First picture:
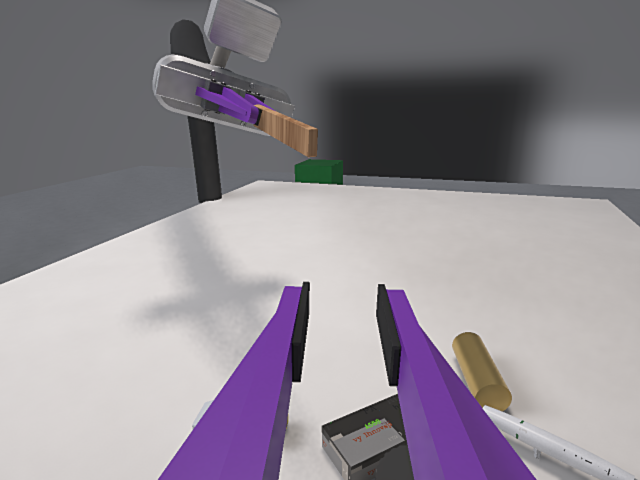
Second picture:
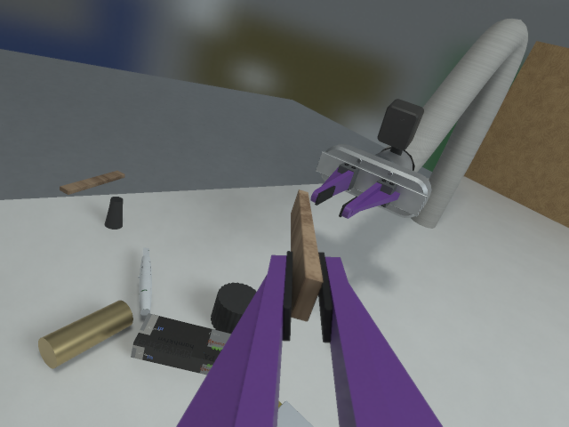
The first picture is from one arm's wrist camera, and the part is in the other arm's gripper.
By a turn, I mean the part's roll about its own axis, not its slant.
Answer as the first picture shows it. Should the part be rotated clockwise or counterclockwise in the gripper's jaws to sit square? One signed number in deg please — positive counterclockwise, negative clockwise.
-16
